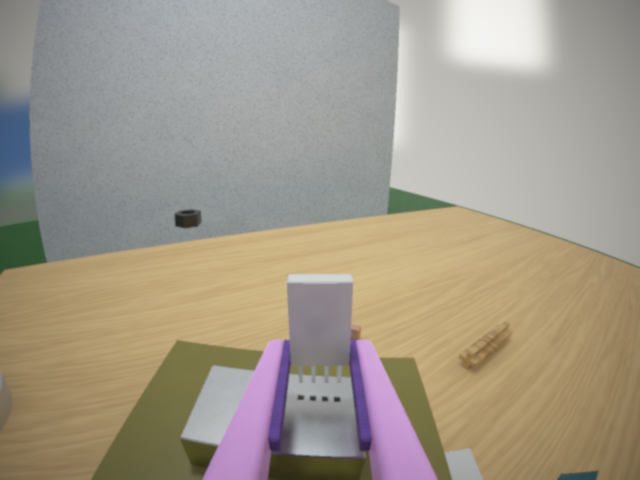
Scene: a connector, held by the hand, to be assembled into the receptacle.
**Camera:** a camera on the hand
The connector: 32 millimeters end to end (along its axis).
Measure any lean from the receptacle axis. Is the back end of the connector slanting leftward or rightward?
It slants leftward.

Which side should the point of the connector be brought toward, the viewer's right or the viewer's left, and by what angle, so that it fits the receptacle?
The viewer's left, 3°

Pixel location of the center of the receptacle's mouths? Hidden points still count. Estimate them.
[318, 398]

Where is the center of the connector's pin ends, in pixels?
[319, 381]

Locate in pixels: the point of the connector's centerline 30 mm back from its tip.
[319, 285]

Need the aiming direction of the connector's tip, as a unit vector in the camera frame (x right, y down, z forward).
[0.00, 0.96, 0.29]

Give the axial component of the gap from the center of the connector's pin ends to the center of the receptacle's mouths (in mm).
6.5 mm

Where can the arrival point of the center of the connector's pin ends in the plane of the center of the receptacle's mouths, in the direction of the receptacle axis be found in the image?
[318, 397]

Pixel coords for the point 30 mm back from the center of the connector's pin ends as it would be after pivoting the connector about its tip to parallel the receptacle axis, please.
[326, 287]

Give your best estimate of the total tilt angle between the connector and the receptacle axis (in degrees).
3°
